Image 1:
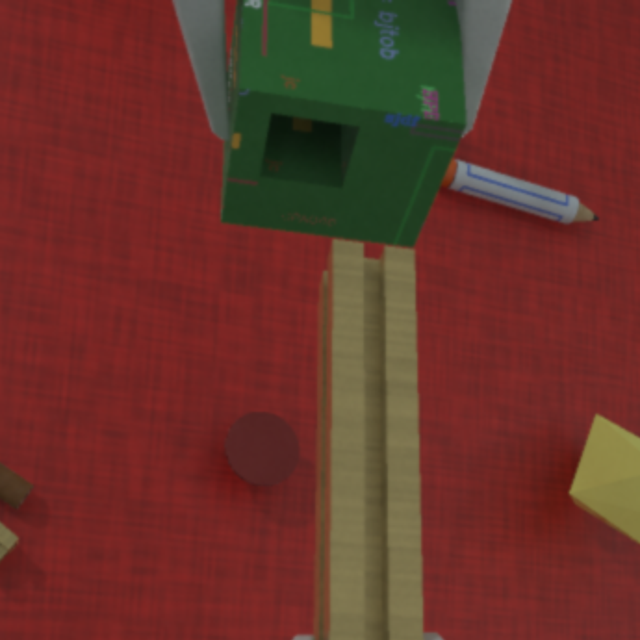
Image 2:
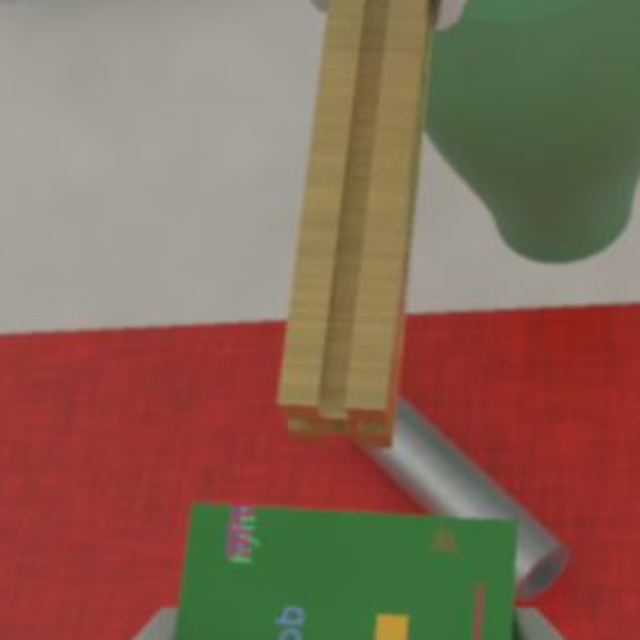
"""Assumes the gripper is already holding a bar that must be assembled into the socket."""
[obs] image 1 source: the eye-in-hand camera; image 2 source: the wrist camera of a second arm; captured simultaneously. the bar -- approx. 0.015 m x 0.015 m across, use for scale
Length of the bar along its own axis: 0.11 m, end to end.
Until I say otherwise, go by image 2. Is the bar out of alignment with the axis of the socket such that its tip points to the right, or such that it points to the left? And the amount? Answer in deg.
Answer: left, 1°

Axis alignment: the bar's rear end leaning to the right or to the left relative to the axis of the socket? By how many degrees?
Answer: right, 1°

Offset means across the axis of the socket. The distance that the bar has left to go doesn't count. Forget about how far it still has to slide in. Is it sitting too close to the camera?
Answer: No

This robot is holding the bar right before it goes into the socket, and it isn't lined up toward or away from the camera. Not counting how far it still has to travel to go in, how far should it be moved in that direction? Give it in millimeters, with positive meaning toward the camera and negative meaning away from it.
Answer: +9.4 mm

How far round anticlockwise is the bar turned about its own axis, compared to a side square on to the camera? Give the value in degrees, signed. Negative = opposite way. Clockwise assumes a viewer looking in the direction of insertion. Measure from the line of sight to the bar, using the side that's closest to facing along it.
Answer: -9

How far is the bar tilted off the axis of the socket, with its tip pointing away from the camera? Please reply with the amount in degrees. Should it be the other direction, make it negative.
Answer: -1

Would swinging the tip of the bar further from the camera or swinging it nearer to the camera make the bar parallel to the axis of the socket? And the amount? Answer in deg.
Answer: further, 1°

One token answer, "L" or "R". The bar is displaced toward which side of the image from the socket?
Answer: L
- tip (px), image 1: [365, 269]
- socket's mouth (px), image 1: [308, 152]
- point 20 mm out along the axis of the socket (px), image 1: [307, 242]
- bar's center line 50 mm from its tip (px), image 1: [366, 518]
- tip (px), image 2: [336, 426]
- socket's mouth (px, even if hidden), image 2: [409, 539]
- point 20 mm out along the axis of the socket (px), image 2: [420, 396]
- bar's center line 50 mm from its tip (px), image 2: [370, 124]
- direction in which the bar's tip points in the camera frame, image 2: [-0.10, 0.96, -0.28]
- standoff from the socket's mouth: 18.0 mm
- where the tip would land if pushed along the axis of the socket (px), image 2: [325, 548]
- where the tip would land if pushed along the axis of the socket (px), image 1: [363, 191]

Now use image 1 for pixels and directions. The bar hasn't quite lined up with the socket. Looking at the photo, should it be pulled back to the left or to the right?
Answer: It should be pulled back to the left.
